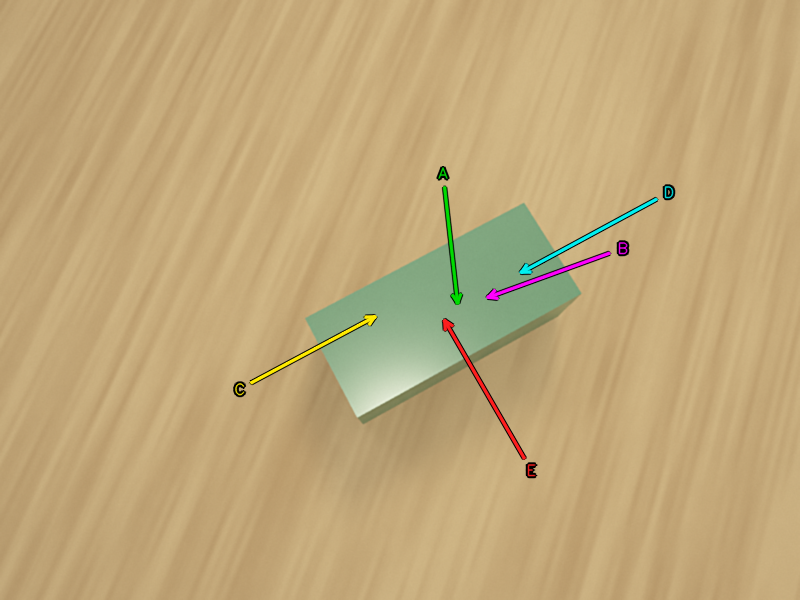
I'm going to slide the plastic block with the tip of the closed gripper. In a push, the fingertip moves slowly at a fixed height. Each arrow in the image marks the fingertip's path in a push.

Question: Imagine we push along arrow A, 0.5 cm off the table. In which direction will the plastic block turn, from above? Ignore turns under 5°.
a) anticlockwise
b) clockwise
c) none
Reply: b

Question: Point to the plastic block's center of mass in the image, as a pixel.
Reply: (440, 317)
